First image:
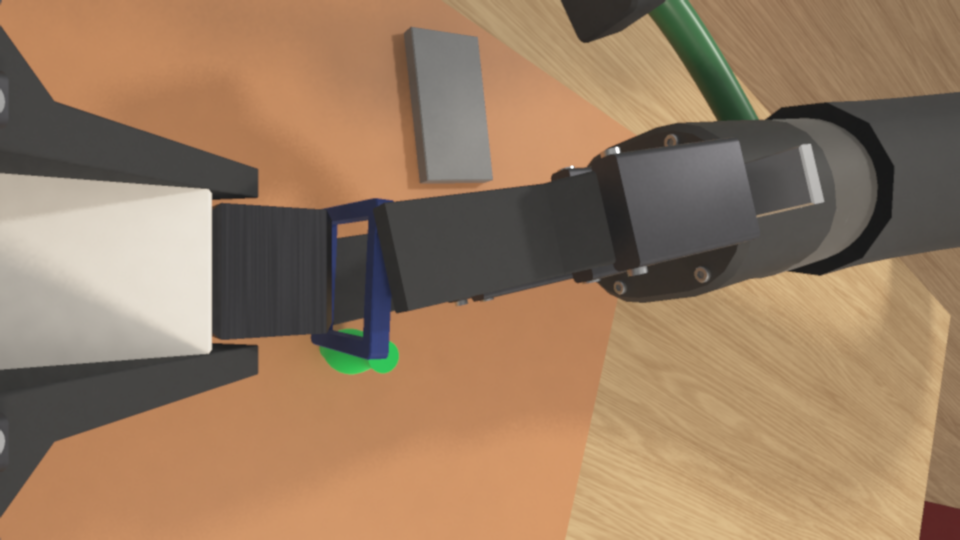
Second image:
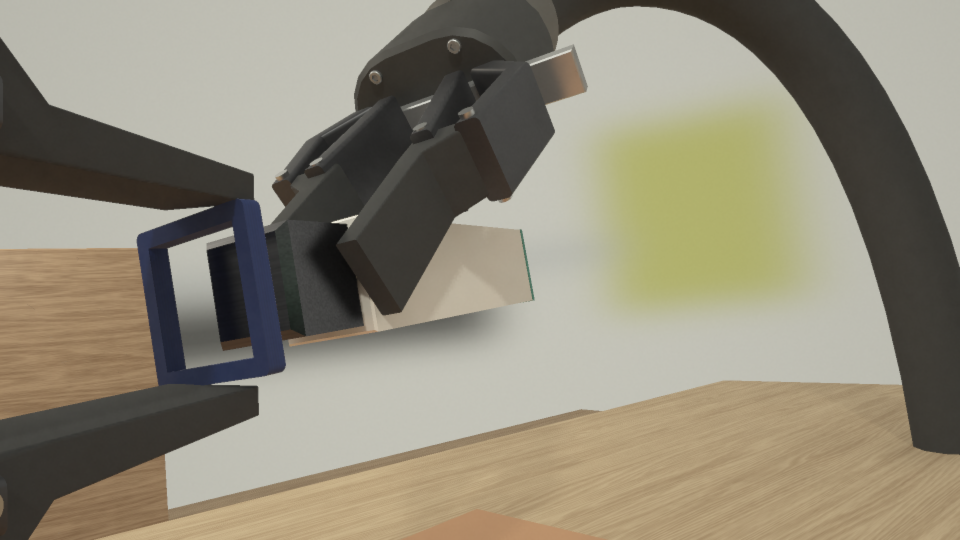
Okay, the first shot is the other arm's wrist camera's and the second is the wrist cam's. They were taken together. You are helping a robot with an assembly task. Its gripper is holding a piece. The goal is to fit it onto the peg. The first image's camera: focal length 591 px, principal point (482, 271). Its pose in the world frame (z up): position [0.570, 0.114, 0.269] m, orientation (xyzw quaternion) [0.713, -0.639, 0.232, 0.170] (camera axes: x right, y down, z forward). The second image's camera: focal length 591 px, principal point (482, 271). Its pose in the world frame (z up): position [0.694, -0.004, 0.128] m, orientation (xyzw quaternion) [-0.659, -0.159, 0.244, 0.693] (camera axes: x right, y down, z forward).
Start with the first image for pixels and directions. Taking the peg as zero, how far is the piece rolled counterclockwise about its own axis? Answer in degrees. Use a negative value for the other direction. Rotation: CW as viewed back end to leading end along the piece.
0
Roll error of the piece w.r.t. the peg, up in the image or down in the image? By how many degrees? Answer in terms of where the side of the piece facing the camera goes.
0 deg
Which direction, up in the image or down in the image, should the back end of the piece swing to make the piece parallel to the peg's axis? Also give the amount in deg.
3 deg up
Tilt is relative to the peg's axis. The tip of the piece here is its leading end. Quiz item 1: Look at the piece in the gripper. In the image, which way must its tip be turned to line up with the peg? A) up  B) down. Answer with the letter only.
B
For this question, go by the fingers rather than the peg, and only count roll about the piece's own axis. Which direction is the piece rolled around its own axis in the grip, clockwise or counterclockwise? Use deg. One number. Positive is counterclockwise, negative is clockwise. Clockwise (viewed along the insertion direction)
8
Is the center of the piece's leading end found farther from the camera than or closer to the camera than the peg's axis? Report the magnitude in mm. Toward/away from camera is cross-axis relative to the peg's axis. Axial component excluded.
2 mm farther
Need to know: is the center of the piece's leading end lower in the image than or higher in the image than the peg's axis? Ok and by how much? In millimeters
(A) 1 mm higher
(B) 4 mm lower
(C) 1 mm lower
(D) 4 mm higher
C
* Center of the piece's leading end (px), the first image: (340, 277)
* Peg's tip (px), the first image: (313, 271)
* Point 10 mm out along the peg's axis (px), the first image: (355, 271)
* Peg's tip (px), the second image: (246, 288)
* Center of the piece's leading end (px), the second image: (216, 298)
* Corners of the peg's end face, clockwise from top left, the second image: (206, 250), (274, 230), (290, 329), (220, 342)
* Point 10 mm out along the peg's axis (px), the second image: (207, 290)
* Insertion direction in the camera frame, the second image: [0.43, -0.03, 0.90]
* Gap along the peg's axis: 7 mm
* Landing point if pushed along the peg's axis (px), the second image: (243, 296)
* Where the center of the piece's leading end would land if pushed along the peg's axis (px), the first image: (310, 277)
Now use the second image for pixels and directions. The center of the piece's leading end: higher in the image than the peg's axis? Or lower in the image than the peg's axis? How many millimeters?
2 mm lower
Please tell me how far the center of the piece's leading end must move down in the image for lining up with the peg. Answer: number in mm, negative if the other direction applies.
-2
